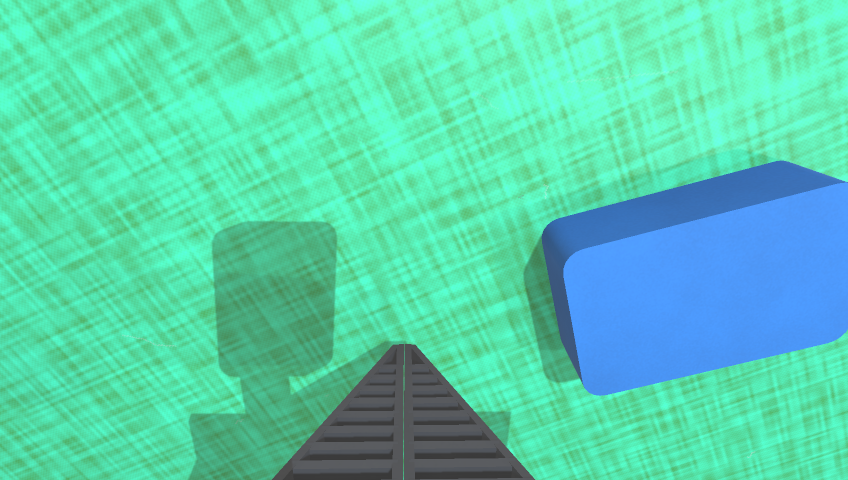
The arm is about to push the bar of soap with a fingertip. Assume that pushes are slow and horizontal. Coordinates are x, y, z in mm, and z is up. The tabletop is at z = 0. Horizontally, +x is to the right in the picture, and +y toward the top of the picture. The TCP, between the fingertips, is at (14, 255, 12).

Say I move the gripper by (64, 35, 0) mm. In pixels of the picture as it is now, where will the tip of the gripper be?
(623, 250)

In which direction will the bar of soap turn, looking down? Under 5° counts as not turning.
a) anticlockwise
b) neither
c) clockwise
c
